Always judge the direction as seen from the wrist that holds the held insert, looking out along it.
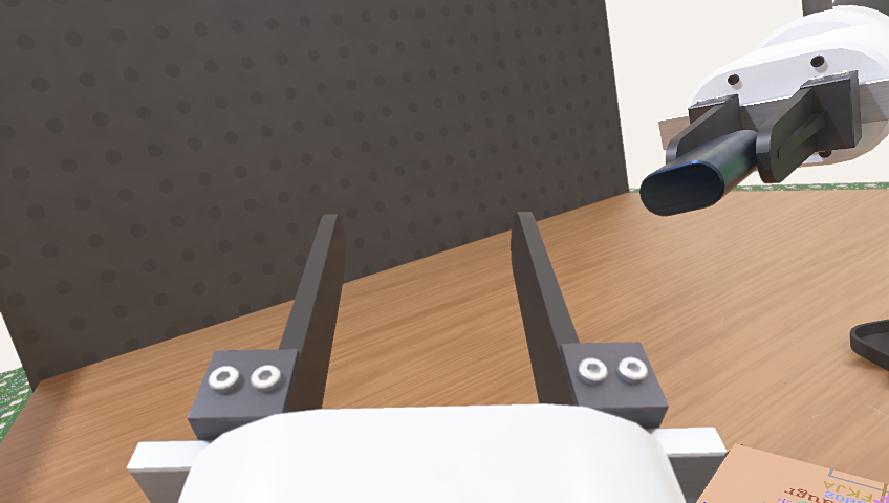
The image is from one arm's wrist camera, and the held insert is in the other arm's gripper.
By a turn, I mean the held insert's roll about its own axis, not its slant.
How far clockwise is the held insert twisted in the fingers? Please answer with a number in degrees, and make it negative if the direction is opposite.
10
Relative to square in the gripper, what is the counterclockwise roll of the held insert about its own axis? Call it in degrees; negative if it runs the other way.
-10
